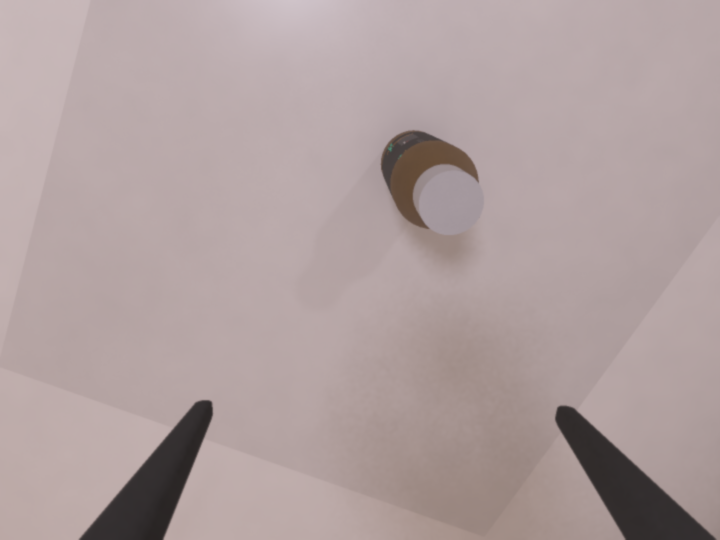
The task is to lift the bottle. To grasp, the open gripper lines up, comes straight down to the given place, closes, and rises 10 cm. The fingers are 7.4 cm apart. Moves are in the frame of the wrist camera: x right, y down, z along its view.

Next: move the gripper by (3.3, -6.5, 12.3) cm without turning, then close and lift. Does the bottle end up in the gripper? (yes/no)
yes

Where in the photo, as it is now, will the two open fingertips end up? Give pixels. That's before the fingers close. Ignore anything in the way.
(363, 194) and (519, 199)

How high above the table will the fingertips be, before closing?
10.9 cm
